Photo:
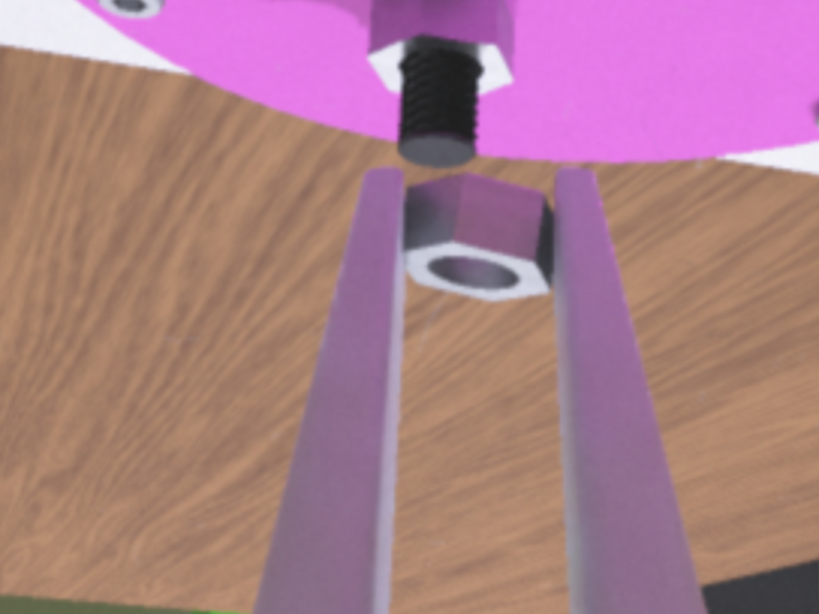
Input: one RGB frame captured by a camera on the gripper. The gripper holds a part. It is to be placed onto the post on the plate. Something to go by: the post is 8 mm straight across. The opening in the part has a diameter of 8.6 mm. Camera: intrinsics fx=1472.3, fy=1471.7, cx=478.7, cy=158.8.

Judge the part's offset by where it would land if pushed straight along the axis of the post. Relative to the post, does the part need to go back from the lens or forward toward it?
Back from the lens, 3.4 mm.
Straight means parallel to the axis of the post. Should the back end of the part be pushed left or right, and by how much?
Right, 6.7°
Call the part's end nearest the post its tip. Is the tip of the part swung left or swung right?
It's swung right.
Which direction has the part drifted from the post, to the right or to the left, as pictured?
It has drifted to the right.
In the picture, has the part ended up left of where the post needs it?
No
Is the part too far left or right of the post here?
right
